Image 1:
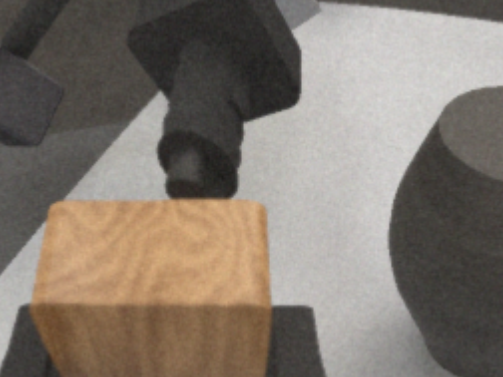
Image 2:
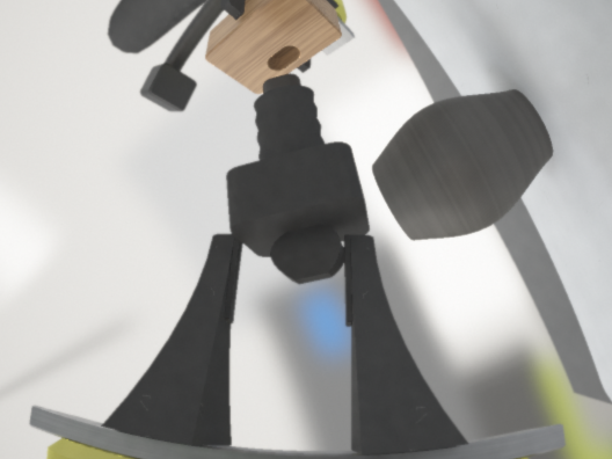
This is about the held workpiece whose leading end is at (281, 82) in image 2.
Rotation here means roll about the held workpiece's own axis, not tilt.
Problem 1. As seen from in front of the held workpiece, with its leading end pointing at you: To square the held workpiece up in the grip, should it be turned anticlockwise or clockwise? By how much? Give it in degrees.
9 deg anticlockwise
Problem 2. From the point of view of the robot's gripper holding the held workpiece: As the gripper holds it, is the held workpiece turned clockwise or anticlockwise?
anticlockwise
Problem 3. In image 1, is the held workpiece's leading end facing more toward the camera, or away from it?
toward
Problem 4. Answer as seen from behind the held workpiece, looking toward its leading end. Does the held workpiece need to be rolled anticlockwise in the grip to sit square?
no
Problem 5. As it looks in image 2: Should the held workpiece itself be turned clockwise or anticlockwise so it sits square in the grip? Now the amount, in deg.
9 deg clockwise
